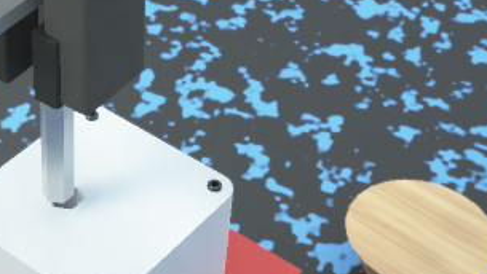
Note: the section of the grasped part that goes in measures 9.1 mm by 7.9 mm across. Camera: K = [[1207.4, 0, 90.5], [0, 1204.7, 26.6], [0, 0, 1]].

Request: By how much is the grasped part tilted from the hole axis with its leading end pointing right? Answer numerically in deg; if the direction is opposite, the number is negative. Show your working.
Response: Leading end at [58, 193]
20 mm back along its center line: [57, 140]
If it were straight, that would be at [57, 140]
The difference has a component of 0.5 px right
At about 3.74 px/mm, that's 0.5 / 3.74 = 0.1 mm
Its back end leans asin(0.1 / 20) = 0° that way
So: 0
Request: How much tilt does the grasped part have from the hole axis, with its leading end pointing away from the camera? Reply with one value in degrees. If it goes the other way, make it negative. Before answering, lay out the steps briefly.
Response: Leading end at [58, 193]
20 mm back along its center line: [57, 140]
If it were straight, that would be at [57, 140]
The difference has a component of 0.3 px closer to the camera
At about 2.54 px/mm, that's 0.3 / 2.54 = 0.1 mm
Its back end leans asin(0.1 / 20) = 0° that way
So: 0
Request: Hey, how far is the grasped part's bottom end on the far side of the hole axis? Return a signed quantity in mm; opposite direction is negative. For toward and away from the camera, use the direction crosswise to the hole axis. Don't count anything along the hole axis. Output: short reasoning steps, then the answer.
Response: Leading end at [58, 193], hole at [66, 195]
Gap along the axis ≈ 3.7 mm
Pushed straight in, it lands at [58, 203]
Its miss has a component of 7.4 px closer to the camera
Scale that way ≈ 2.56 px/mm
Offset = 7.4 / 2.56 = 2.9 mm
So: -2.9
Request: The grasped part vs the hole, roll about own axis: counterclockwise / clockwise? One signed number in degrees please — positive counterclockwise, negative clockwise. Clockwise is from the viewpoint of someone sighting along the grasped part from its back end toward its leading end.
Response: 2
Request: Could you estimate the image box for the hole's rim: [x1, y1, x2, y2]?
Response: [50, 184, 82, 207]
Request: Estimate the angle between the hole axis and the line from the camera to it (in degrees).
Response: 45
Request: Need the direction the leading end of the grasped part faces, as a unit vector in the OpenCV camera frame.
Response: [-0.01, 0.79, 0.61]
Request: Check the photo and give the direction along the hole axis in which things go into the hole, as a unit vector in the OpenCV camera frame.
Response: [0.00, 0.80, 0.61]
